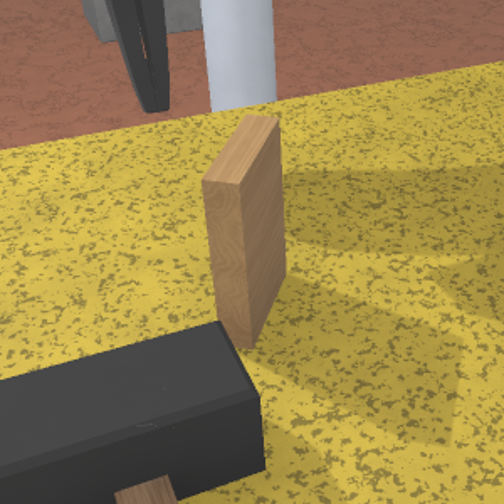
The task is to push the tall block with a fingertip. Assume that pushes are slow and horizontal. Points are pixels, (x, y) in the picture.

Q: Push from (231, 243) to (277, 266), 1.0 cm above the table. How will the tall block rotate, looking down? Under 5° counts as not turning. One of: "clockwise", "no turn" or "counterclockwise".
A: clockwise

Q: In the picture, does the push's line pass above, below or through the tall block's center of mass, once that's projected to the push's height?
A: Above it

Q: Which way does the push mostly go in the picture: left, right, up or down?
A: right
